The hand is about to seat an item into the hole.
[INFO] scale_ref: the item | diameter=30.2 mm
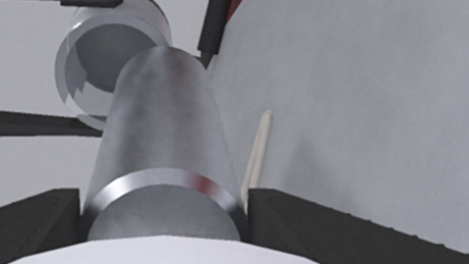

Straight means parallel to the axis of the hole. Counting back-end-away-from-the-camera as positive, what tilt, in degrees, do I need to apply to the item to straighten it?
2.9 degrees

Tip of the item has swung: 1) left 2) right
2

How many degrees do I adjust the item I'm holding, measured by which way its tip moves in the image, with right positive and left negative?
-1.7°

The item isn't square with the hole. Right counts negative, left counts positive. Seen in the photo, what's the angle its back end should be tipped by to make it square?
-1.7°

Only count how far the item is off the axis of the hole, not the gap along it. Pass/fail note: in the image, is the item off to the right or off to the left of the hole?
Off to the right

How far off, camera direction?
4.9 mm too far from the camera.
